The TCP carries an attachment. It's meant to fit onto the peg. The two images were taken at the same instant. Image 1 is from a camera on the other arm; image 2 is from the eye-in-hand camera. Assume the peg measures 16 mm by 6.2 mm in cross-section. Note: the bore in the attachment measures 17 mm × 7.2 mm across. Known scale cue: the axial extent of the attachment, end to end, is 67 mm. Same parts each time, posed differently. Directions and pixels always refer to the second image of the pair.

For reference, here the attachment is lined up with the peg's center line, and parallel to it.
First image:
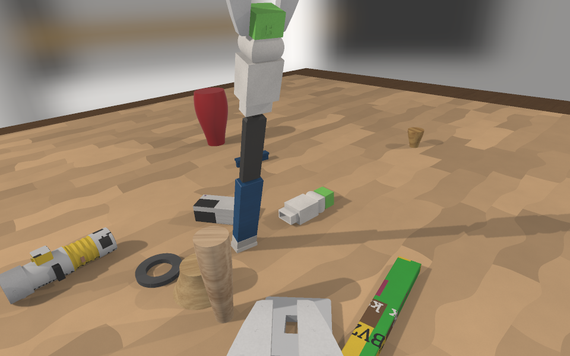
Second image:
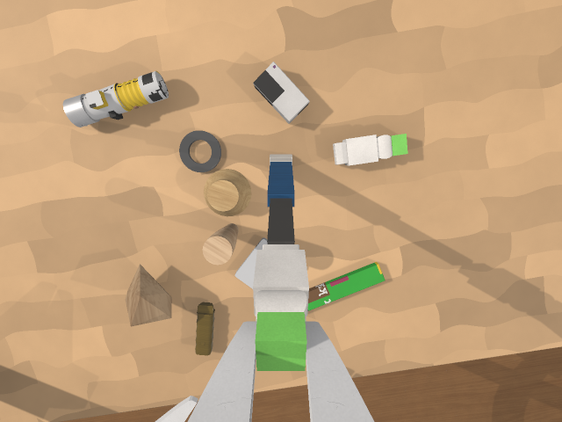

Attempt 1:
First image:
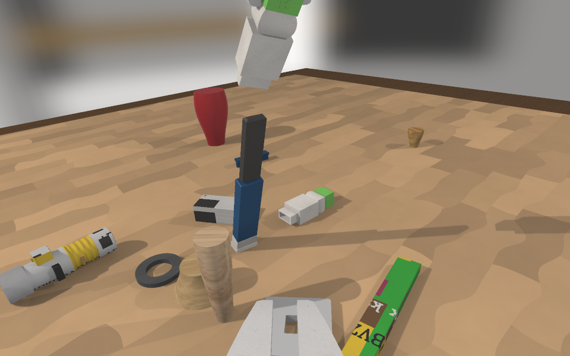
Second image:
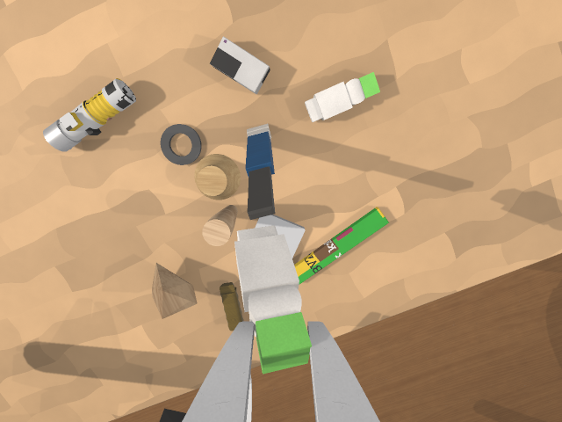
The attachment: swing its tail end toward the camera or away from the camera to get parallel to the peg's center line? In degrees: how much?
Toward, 11 degrees
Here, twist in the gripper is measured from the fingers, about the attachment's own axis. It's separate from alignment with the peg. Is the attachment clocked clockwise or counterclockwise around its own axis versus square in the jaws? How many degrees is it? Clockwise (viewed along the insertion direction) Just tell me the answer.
Clockwise, 2 degrees
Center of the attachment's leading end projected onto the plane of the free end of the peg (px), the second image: (256, 210)
